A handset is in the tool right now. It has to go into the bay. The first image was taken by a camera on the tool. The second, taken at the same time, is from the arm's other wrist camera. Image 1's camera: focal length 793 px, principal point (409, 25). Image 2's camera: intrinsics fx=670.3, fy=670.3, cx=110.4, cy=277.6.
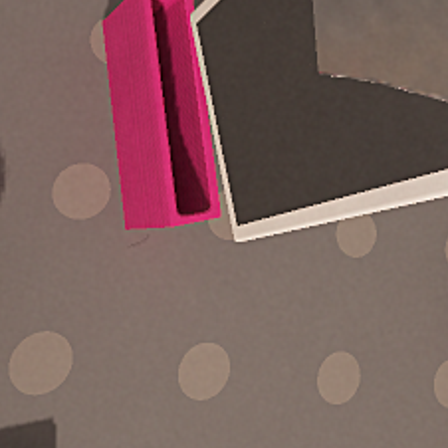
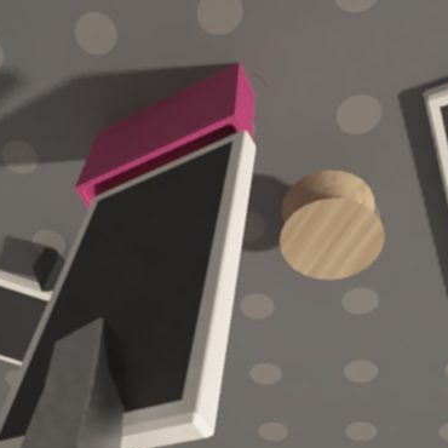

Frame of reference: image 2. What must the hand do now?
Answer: Tilt the handset's rear end 3° right and 4° to the near side, pivoting on its leading end. Turn it 2° clockwise, as seen from its rear end. Shift the handset 4.0 mm left and 9.5 mm to the far side. Then push it straight in.
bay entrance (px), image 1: (181, 99)
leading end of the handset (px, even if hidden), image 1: (224, 123)
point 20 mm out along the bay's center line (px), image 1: (206, 88)
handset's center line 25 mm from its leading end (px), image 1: (259, 102)
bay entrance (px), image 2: (159, 168)
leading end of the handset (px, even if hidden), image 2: (169, 172)
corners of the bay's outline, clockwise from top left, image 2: (82, 190), (231, 122), (243, 145), (95, 209)
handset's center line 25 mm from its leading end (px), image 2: (156, 217)
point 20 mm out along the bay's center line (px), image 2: (151, 198)
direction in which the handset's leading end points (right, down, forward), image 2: [0.23, -0.66, 0.71]
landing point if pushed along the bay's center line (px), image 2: (175, 148)
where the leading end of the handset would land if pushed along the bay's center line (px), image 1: (201, 131)

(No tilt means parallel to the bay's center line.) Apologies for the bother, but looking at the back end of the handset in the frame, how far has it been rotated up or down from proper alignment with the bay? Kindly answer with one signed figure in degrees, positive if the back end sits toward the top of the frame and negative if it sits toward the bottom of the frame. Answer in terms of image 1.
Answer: +5°

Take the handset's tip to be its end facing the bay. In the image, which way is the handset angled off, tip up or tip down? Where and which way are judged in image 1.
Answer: Tip down
